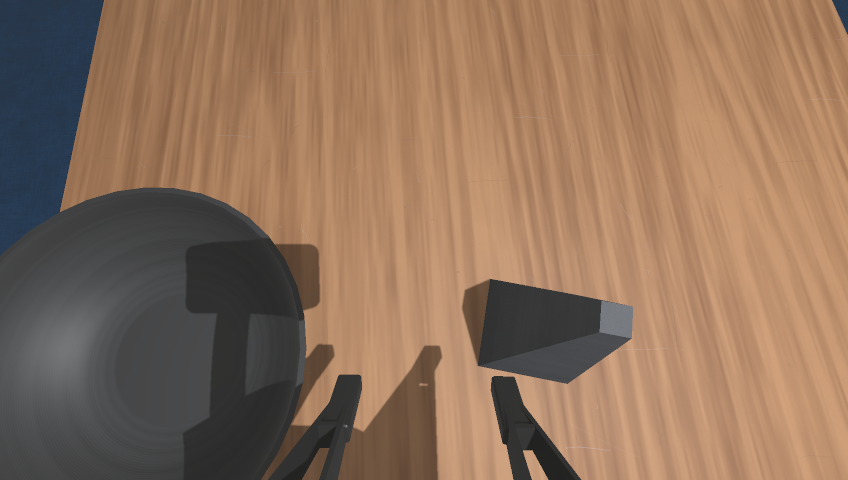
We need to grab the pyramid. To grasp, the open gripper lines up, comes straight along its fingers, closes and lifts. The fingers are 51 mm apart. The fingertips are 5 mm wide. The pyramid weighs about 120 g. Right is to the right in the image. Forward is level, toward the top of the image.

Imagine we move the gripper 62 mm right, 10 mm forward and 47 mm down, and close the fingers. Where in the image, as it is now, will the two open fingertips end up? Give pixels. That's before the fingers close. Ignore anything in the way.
[495, 352] and [592, 353]

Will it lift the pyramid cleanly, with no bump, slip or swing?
Yes.
